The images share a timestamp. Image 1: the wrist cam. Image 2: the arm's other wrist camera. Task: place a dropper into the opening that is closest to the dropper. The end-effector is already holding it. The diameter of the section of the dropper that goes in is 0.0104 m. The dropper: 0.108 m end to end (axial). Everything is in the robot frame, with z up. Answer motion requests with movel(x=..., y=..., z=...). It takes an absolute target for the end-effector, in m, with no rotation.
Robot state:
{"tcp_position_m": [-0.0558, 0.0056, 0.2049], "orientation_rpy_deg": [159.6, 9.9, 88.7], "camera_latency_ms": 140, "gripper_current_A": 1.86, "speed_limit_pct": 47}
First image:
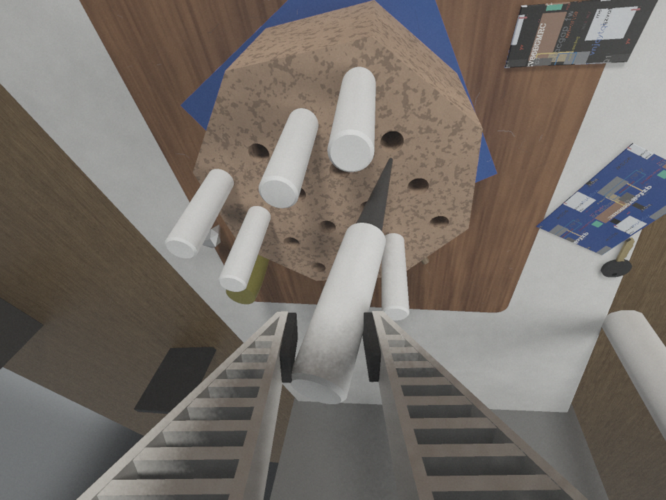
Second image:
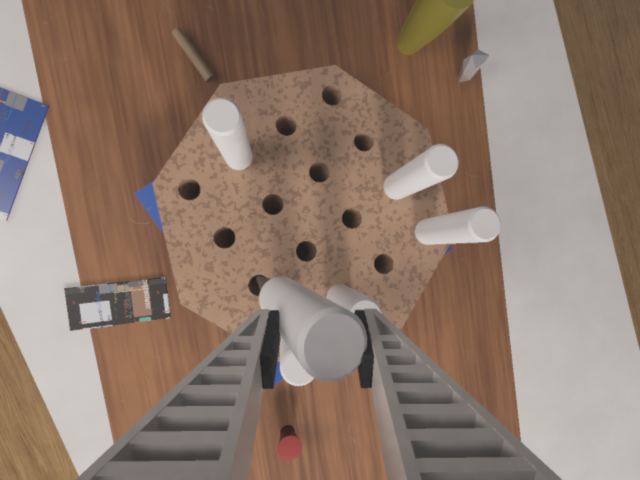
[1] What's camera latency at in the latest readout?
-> 140 ms
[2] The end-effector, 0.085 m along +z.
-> movel(x=-0.0558, y=0.0056, z=0.2899)
